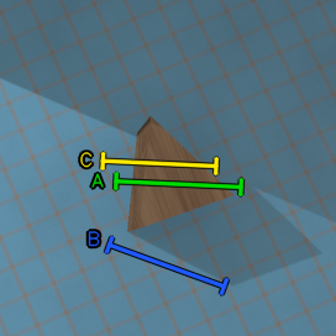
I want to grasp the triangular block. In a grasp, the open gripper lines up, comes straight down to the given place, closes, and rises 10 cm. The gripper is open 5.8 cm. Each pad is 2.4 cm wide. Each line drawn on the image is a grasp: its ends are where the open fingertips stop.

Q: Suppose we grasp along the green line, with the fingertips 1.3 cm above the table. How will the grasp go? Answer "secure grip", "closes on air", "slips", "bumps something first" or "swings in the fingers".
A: secure grip
